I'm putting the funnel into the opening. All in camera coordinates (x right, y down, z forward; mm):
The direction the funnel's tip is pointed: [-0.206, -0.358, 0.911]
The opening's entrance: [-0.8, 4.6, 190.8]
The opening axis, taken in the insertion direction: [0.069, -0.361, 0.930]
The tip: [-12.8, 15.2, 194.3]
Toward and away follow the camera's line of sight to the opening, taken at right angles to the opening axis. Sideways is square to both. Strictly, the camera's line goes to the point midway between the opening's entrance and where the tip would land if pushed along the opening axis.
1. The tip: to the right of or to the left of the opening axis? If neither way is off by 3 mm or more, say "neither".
Left

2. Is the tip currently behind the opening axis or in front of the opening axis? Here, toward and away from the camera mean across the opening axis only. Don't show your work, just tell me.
Behind

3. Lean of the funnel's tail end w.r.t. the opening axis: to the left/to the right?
Right
